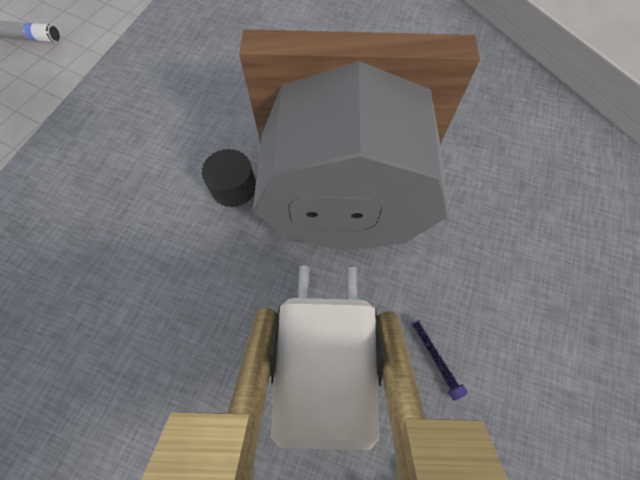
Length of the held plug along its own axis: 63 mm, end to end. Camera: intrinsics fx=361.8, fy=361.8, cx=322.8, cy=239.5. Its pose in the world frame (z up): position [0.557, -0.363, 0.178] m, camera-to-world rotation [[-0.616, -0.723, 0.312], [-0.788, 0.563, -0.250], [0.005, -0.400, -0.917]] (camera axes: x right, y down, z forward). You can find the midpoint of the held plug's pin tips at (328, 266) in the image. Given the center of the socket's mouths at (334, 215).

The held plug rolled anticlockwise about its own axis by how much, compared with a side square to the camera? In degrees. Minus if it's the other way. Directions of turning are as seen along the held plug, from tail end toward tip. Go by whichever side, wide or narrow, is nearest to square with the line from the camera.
-1
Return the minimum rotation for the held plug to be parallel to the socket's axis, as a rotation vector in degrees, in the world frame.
[0, 0, 0]
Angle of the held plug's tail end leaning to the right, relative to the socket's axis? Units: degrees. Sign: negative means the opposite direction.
0
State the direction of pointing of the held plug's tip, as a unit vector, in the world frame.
[0.77, -0.64, 0.00]
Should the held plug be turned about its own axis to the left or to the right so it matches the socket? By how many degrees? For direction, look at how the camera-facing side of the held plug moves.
0 deg
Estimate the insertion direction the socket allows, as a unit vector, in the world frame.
[0.77, -0.64, 0.00]
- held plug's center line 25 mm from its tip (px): (326, 330)
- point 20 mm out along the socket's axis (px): (333, 259)
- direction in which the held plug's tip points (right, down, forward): [0.02, -0.92, 0.40]
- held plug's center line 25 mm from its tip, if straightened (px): (326, 330)
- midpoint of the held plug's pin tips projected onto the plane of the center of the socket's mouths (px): (329, 216)
